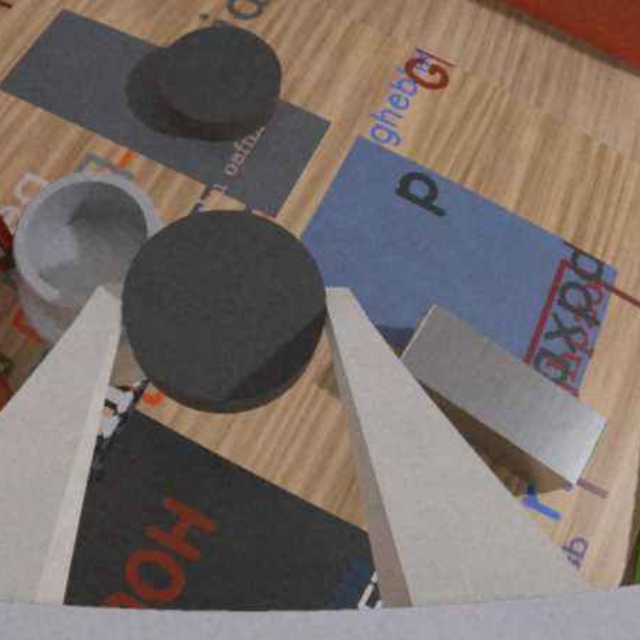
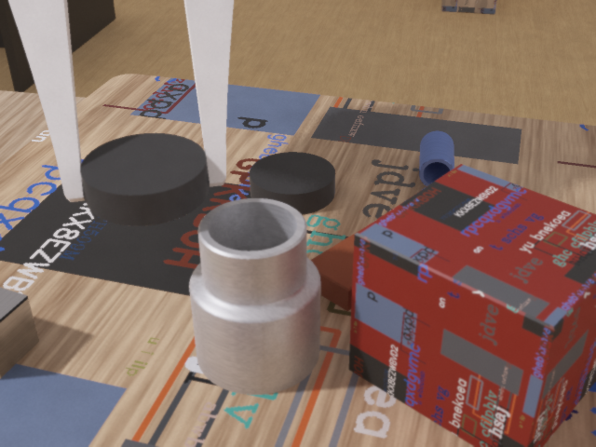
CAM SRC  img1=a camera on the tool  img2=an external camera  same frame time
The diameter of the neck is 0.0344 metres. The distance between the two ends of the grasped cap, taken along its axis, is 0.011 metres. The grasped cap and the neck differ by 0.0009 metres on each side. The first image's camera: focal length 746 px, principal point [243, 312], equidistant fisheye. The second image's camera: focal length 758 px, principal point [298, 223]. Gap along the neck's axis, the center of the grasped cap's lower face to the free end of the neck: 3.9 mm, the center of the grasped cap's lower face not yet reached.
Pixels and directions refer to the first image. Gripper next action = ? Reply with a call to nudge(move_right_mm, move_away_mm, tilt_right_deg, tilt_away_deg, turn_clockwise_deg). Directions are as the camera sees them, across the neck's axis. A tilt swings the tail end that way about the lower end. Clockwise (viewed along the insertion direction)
nudge(-25.1, 28.1, -1, -1, 0)

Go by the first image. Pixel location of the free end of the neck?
[85, 235]

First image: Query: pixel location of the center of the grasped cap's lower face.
[223, 320]

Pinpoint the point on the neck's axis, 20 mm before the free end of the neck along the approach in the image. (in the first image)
[69, 193]

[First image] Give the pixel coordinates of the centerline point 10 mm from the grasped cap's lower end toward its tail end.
[224, 302]

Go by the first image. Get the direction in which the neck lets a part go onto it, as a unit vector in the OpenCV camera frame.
[-0.03, 0.33, 0.94]

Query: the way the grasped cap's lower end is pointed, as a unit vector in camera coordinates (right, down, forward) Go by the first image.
[-0.03, 0.35, 0.94]

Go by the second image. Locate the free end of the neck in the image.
[252, 225]

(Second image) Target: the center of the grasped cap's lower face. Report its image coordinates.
[148, 192]

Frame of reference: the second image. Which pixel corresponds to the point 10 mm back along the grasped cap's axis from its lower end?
[144, 165]

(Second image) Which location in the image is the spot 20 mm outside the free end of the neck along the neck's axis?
[249, 170]

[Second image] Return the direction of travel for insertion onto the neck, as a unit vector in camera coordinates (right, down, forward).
[0.01, 0.84, 0.55]

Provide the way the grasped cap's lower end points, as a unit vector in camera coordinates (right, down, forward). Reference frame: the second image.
[0.01, 0.82, 0.57]

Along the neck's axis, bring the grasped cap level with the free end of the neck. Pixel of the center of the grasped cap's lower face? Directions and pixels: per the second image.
[149, 202]

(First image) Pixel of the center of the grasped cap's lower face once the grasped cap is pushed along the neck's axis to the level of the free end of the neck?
[223, 326]

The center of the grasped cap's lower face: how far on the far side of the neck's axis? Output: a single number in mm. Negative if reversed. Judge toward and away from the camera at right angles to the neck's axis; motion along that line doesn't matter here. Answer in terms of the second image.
19.6

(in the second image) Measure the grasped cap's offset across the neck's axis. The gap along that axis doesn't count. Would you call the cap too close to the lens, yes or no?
No
